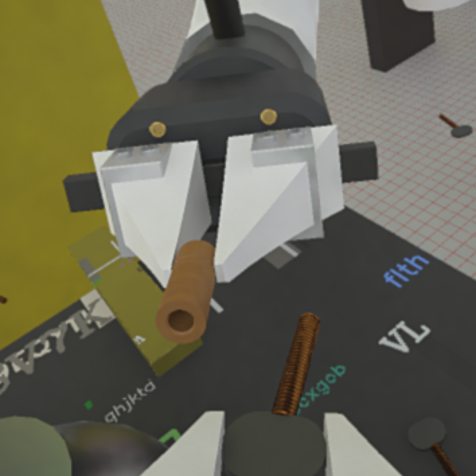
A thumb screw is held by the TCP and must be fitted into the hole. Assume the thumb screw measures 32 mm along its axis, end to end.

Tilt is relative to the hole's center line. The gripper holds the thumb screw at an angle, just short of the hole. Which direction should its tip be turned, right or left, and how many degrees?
Left, 13 degrees

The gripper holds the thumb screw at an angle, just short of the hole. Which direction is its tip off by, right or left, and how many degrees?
Right, 13 degrees

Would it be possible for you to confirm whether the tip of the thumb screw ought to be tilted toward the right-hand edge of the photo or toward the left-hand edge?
It ought to be tilted toward the left-hand edge.

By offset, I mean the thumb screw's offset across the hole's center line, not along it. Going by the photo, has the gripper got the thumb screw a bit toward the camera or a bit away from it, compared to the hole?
A bit toward the camera, 3.5 mm.

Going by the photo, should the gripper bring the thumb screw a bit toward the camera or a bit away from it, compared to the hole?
A bit away from the camera, 3.5 mm.

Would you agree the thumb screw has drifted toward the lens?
Yes

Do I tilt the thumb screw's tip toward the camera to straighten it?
No.

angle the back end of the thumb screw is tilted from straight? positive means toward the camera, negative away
-9°

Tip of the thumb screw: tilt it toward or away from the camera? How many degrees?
Away, 9°

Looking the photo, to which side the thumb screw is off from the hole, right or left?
Right

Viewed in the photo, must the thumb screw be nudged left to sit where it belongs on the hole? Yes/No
Yes

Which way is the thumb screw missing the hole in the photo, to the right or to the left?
It's missing it to the right.
